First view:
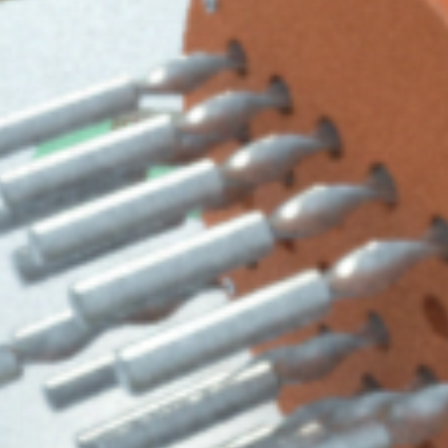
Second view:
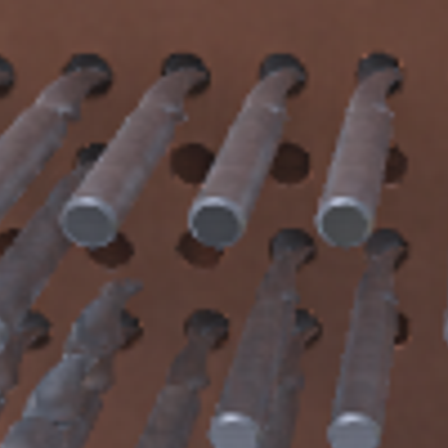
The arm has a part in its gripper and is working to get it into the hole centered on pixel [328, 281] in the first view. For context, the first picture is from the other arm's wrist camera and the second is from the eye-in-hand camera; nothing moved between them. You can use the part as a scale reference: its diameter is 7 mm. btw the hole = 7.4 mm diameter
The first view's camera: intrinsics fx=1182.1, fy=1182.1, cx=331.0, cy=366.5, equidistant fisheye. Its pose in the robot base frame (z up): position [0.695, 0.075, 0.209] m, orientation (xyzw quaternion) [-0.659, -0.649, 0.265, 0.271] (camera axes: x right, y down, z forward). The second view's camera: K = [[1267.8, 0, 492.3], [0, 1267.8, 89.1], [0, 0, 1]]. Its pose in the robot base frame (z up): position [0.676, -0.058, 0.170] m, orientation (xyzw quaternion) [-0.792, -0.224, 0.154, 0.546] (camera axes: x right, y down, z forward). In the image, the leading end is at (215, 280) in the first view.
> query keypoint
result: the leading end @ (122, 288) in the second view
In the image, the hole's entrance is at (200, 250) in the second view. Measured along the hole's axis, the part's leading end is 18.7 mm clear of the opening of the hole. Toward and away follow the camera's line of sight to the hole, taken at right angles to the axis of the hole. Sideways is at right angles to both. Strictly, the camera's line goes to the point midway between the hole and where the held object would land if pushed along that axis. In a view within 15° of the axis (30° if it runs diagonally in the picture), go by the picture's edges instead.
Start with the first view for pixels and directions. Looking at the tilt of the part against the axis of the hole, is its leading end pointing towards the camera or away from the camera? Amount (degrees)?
Away, 1 deg
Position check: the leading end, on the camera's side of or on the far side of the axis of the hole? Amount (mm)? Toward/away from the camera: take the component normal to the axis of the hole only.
Far side, 3.0 mm
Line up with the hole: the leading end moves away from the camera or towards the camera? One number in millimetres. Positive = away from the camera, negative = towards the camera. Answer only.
-3.0
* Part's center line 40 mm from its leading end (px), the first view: (4, 364)
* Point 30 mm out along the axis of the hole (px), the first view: (179, 344)
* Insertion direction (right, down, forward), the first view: [0.84, -0.38, 0.38]
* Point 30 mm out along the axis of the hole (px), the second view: (156, 348)
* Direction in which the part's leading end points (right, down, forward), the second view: [0.00, -0.34, 0.94]
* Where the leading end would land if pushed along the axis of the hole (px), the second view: (153, 231)
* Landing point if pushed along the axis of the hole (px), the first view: (305, 243)
